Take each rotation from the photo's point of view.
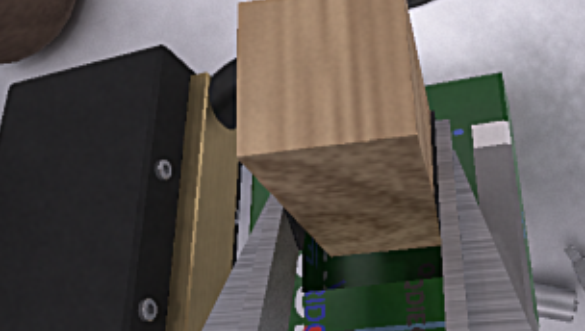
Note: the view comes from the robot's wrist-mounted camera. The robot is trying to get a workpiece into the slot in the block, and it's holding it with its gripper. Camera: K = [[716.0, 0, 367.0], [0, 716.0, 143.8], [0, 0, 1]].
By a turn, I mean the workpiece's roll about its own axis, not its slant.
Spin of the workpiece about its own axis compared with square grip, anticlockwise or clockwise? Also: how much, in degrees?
1° anticlockwise
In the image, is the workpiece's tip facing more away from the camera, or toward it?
away
